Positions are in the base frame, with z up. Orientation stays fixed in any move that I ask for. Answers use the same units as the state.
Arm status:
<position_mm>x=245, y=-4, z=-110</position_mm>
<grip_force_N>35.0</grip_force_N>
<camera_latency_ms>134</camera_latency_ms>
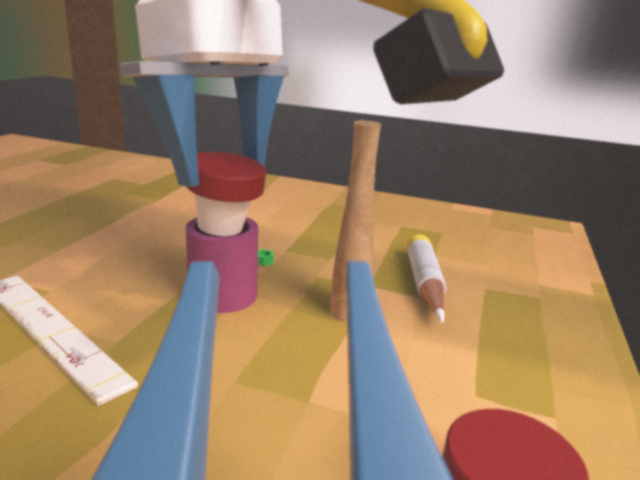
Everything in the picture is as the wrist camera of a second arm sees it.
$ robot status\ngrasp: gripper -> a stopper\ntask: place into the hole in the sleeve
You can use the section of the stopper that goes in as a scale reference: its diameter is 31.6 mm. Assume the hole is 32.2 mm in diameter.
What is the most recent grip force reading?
35.0 N
